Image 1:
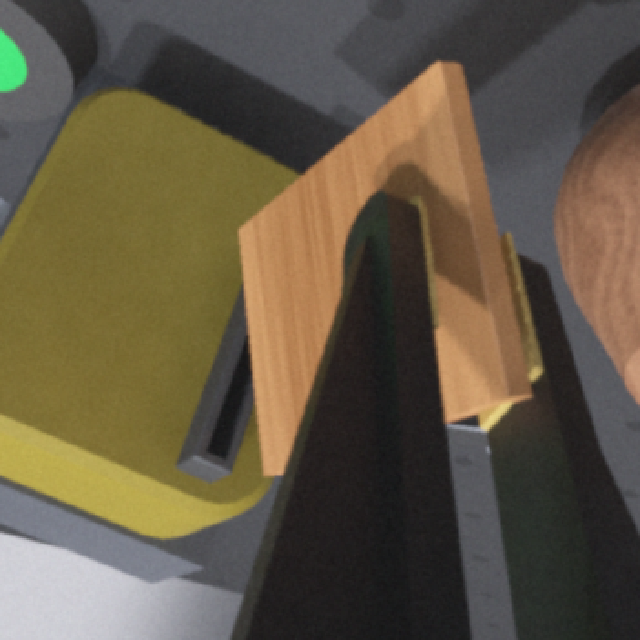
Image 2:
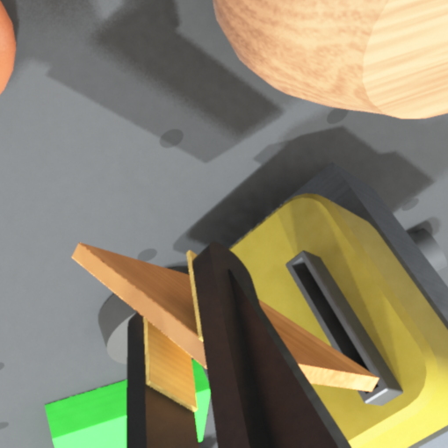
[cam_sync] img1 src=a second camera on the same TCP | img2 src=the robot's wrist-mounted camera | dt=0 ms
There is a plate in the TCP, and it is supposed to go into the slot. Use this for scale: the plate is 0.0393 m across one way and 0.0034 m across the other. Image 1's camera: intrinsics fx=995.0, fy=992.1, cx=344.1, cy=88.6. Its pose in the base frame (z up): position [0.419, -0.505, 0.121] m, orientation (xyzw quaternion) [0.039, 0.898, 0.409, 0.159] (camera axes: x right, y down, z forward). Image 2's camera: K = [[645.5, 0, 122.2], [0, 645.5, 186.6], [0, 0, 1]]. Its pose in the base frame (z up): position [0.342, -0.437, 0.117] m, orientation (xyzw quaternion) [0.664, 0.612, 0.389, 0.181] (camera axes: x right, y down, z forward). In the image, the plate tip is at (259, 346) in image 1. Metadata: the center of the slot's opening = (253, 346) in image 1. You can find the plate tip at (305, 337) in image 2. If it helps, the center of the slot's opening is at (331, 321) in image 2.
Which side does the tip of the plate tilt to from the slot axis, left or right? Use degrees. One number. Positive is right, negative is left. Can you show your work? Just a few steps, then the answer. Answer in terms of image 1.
Tip at (259, 346)
50 mm back along its center line: (421, 253)
If it were straight, that would be at (418, 236)
The difference has a component of 2.3 px right
At about 7.17 px/mm, that's 2.3 / 7.17 = 0.3 mm
Its rear end leans asin(0.3 / 50) = 0° that way
Answer: 0
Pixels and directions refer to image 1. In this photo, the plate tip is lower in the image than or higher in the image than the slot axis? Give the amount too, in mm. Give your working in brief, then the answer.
Tip at (259, 346), slot at (253, 346)
Gap along the axis ≈ 13.8 mm
Pushed straight in, it lands at (228, 368)
Its miss has a component of 24.9 px toward the bottom of the picture
Scale that way ≈ 5.7 px/mm
Offset = 24.9 / 5.7 = 4.4 mm
Answer: Lower, 4.4 mm
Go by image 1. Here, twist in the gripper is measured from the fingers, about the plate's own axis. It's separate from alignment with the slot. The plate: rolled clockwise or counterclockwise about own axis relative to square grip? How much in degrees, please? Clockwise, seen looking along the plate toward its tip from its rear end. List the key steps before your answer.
Across its tip, its midline runs from (247, 230) to (273, 475)
Square in the fingers, that would run from (291, 240) to (223, 468)
So it's rolled about 24° counterclockwise
Answer: Counterclockwise, 24 degrees
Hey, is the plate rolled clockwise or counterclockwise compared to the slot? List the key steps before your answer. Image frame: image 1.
Across its tip, its midline runs from (247, 230) to (273, 475)
Matched to the slot, that would run from (296, 242) to (217, 466)
So it's rolled about 27° counterclockwise
Answer: Counterclockwise
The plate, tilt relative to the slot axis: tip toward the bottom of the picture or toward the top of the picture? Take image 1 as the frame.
Up
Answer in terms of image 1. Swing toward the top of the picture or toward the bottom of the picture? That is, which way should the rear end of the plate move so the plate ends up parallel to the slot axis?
Up
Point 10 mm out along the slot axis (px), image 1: (276, 330)
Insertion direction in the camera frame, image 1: [-0.46, 0.47, 0.76]
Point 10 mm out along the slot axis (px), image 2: (312, 314)
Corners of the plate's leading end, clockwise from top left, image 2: (250, 293), (379, 378), (372, 391), (244, 304)
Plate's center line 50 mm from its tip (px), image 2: (180, 308)
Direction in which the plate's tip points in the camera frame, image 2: [0.67, 0.27, 0.69]
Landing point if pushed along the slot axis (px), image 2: (333, 345)
